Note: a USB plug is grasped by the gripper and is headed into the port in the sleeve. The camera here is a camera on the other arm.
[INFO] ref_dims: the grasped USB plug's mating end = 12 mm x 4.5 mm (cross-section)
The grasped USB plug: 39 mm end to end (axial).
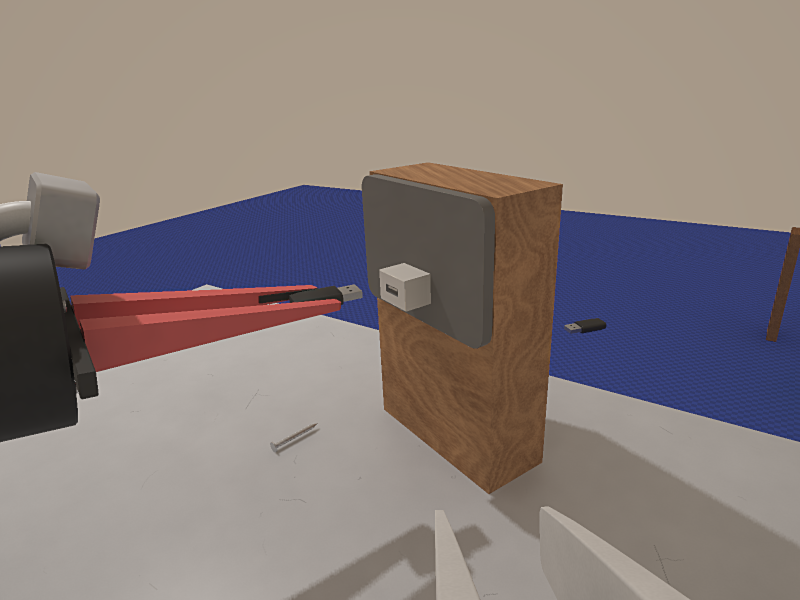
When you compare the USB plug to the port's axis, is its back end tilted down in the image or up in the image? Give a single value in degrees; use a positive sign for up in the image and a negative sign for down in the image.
4
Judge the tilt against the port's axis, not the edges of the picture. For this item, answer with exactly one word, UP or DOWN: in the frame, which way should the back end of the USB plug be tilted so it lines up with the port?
DOWN
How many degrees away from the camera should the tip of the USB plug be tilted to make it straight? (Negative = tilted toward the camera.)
9°
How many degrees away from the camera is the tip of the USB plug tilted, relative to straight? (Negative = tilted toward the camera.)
-9°
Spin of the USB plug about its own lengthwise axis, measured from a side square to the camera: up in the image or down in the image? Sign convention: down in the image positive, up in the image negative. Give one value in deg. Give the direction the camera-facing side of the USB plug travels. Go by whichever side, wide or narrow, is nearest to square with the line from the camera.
22
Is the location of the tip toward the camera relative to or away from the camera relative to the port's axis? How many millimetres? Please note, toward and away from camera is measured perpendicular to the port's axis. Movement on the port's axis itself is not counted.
away, 4.4 mm
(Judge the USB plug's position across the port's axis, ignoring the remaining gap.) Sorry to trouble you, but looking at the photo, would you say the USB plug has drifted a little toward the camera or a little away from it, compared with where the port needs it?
away
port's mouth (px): [391, 290]
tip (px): [358, 291]
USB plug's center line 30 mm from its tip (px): [308, 301]
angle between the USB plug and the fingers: 13°
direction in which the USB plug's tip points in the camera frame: [0.91, -0.19, 0.37]
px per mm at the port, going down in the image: 1.7
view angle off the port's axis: 59°
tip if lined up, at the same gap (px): [364, 298]
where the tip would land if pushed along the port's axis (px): [385, 283]
